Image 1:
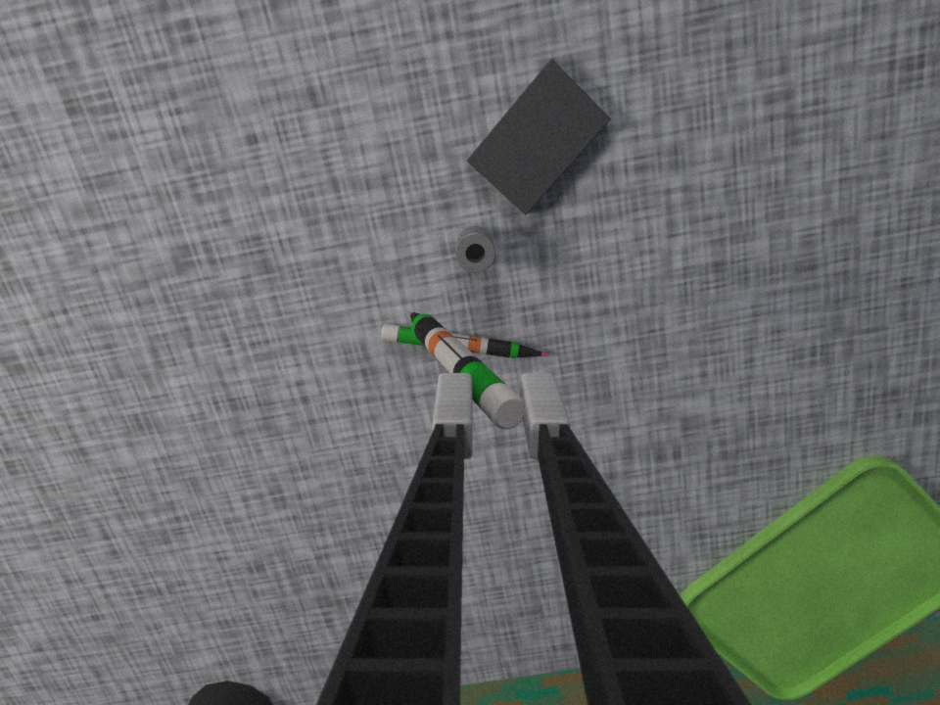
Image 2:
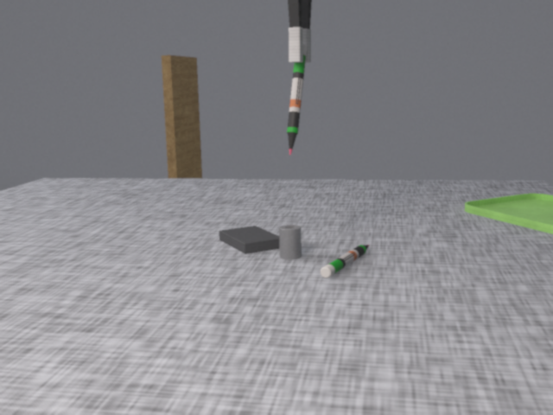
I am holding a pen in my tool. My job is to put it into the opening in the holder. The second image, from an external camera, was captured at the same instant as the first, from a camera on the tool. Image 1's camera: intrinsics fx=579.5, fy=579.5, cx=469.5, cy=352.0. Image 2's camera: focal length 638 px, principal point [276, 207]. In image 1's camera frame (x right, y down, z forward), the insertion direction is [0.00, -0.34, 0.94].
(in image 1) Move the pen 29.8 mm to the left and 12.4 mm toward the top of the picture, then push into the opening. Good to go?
Not yet. That move goes the wrong way. Tilt the pen's tail end 20 degrees to the left, pivoting on its leading end. Shift the pen 29.8 mm to the right and 12.4 mm toward the top of the picture. Then guide it straight in.
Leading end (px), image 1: [410, 312]
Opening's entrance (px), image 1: [475, 253]
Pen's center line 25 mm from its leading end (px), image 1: [426, 328]
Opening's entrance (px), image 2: [290, 227]
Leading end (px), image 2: [290, 154]
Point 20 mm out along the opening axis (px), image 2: [289, 208]
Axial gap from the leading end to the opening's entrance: 79.0 mm
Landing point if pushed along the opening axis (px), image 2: [291, 234]
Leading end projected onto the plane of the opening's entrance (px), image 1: [423, 274]

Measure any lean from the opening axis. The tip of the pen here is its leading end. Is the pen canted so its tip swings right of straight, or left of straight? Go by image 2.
Left

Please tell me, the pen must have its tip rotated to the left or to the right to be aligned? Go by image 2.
To the right.

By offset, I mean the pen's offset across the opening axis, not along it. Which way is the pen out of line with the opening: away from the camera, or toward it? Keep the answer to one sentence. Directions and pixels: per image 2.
It is out of line toward the camera.
